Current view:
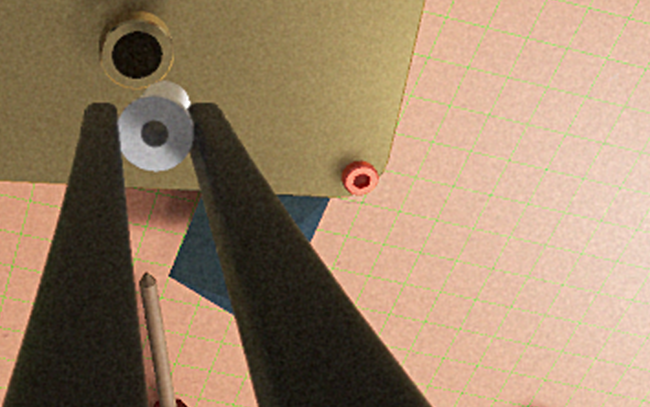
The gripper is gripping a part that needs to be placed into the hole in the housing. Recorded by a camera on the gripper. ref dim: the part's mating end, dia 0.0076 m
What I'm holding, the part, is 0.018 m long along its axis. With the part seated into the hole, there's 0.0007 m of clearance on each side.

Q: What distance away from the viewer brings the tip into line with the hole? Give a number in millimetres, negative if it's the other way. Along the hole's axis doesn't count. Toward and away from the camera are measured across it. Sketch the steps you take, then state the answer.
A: Tip at (164, 105), hole at (137, 55)
Gap along the axis ≈ 19.9 mm
Pushed straight in, it lands at (153, 58)
Its miss has a component of 6.5 px away from the viewer
Scale that way ≈ 5.24 px/mm
Offset = 6.5 / 5.24 = 1.2 mm
Answer: -1.2
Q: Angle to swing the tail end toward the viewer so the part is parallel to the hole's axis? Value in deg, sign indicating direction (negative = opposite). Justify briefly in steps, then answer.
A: Tip at (164, 105)
10 mm back along its center line: (159, 119)
If it were straight, that would be at (171, 134)
The difference has a component of 15.3 px toward the viewer
At about 6.26 px/mm, that's 15.3 / 6.26 = 2.4 mm
Its tail end leans asin(2.4 / 10) = 14° that way, so its tip points away from the viewer
Answer: -14
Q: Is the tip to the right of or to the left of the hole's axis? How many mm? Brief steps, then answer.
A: Tip at (164, 105), hole at (137, 55)
Gap along the axis ≈ 19.9 mm
Pushed straight in, it lands at (153, 58)
Its miss has a component of 15.6 px to the right
Scale that way ≈ 5.66 px/mm
Offset = 15.6 / 5.66 = 2.8 mm
Answer: 2.8 mm right
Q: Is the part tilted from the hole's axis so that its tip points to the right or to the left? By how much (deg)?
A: 7° right
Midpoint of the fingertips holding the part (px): (151, 121)
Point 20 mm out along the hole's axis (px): (145, 102)
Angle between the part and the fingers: 16°
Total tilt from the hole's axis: 16°
